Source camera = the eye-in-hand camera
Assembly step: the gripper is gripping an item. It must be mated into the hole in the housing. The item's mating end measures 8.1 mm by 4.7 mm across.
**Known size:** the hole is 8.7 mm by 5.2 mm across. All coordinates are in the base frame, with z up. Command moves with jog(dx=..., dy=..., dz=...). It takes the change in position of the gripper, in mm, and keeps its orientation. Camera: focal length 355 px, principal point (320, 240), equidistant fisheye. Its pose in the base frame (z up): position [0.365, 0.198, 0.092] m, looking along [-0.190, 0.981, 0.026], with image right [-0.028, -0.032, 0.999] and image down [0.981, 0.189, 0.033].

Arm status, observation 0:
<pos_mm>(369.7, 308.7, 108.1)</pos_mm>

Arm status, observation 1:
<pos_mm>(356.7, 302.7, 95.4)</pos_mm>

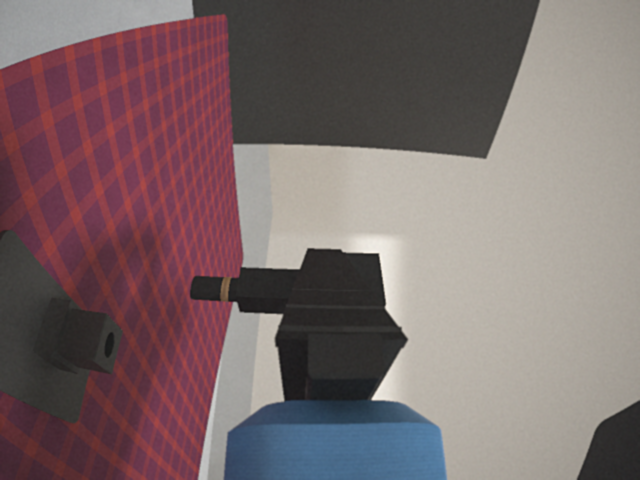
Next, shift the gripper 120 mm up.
jog(dx=0.0, dy=0.0, dz=120.0)

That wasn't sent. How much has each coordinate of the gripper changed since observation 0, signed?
(-13.0, -6.0, -12.7)

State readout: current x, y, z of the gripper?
(356.7, 302.7, 95.4)

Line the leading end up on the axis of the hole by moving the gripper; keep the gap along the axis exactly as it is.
jog(dx=20.8, dy=2.7, dz=0.0)
